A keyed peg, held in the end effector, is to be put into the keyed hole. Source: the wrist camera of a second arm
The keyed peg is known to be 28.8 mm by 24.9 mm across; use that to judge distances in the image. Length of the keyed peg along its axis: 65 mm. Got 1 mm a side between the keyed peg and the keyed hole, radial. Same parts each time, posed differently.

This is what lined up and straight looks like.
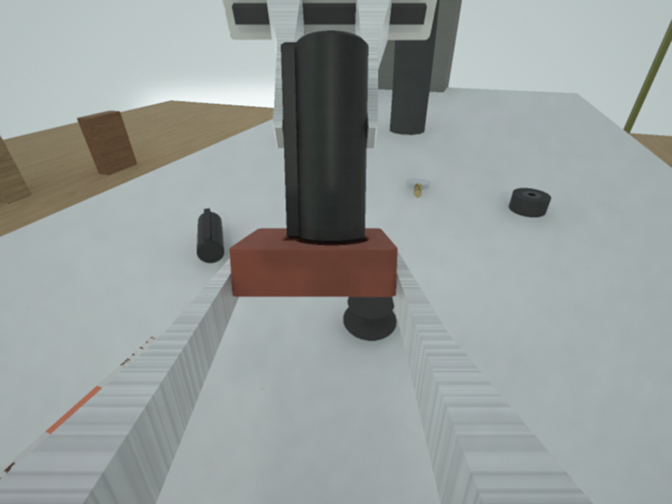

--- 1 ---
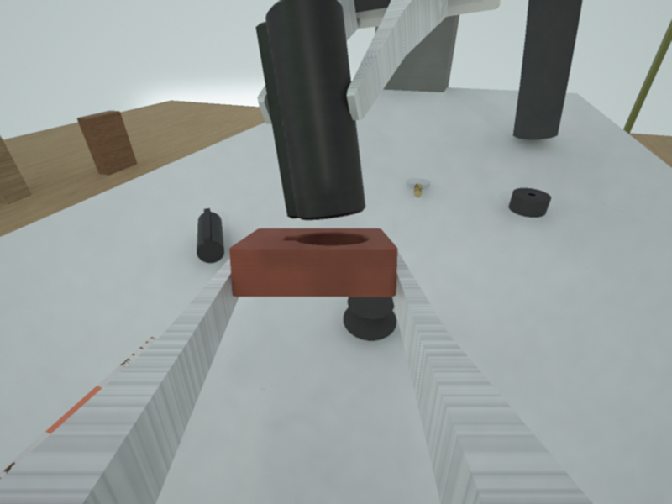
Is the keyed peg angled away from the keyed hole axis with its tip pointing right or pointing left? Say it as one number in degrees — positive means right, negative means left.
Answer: 8
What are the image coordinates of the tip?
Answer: (331, 214)
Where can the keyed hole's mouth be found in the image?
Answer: (331, 238)

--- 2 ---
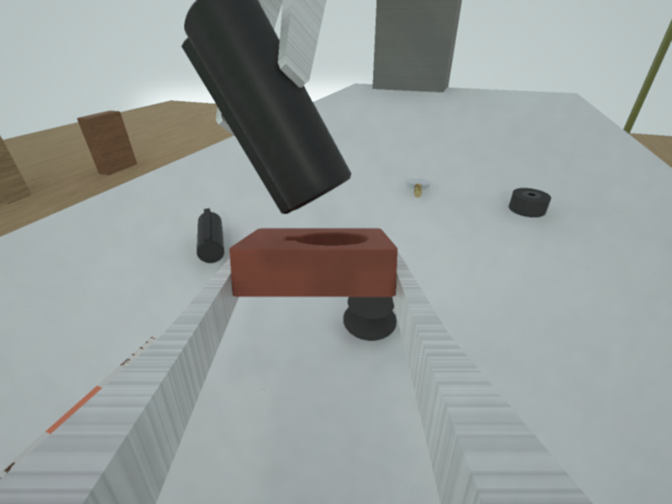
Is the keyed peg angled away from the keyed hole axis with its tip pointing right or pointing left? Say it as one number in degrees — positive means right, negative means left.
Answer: 29
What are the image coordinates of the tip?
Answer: (322, 194)
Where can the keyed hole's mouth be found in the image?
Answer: (331, 238)

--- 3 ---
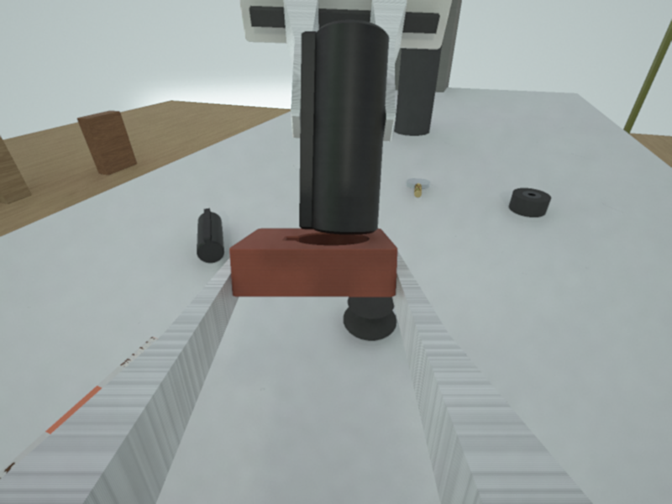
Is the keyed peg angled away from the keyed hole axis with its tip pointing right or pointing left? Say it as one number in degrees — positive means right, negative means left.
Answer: -2
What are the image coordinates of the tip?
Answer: (344, 230)
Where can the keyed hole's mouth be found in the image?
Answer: (331, 238)

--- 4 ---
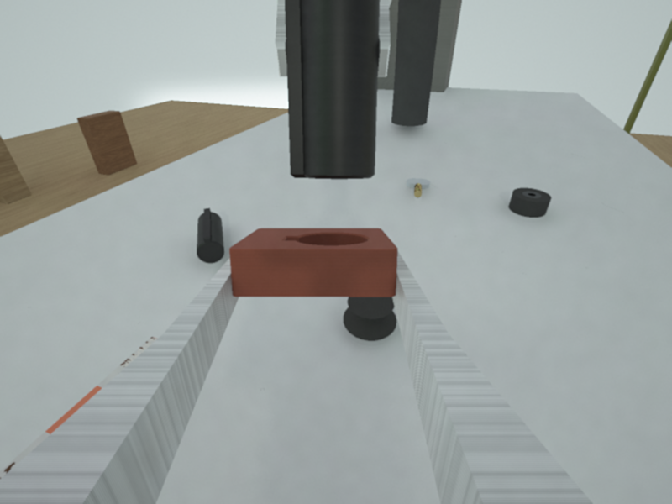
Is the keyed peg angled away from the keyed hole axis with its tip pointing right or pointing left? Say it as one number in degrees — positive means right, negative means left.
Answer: 0
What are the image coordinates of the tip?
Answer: (338, 177)
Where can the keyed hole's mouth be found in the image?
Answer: (331, 238)

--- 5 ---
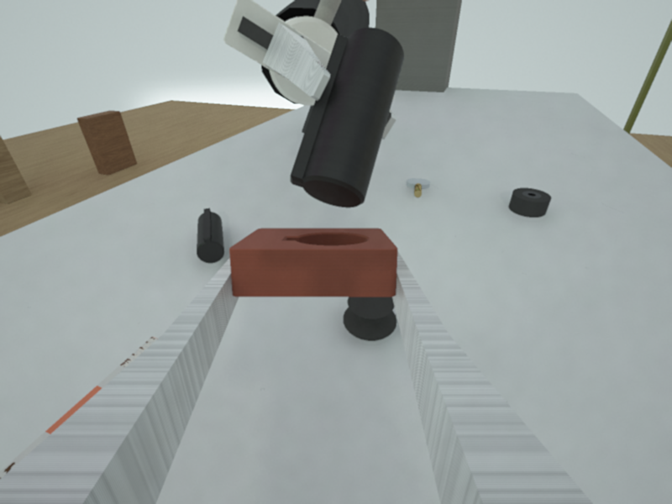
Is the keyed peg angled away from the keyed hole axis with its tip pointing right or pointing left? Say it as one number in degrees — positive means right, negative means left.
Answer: -16
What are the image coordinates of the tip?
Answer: (331, 194)
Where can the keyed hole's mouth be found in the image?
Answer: (331, 238)
